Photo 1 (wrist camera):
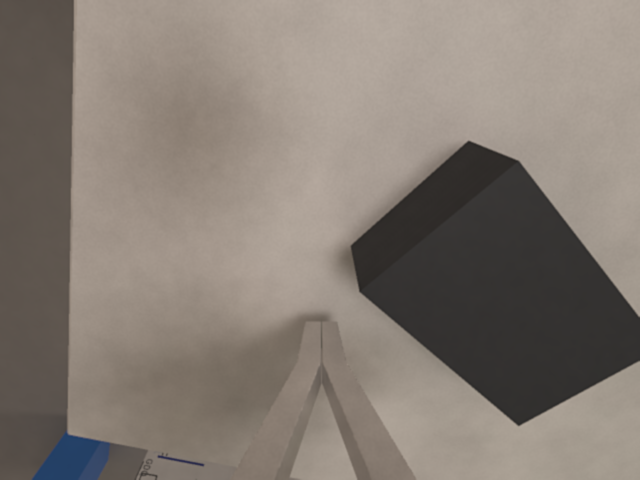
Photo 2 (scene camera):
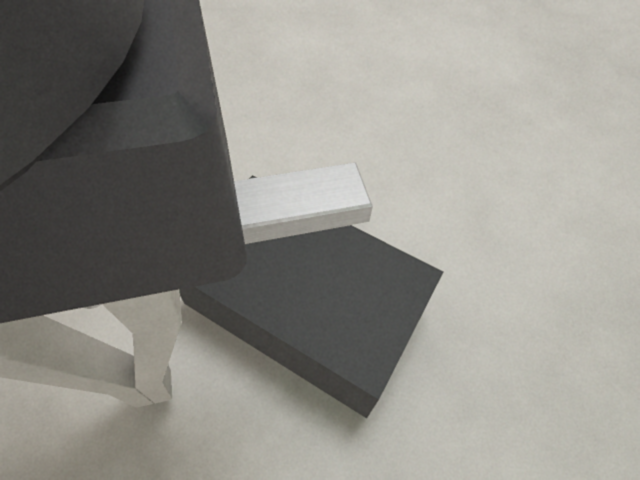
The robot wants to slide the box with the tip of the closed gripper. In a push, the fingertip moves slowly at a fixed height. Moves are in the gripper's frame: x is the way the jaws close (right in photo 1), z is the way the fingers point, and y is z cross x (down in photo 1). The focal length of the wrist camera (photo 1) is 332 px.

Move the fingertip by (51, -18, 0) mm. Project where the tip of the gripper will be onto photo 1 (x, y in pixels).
(457, 293)

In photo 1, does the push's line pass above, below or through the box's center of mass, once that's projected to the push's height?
Through it

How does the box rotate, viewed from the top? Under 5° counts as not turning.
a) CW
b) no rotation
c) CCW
b

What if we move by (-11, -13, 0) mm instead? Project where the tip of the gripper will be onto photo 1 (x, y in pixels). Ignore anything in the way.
(292, 305)

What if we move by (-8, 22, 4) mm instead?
(302, 365)

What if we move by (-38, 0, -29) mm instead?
(205, 394)

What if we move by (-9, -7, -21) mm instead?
(295, 359)
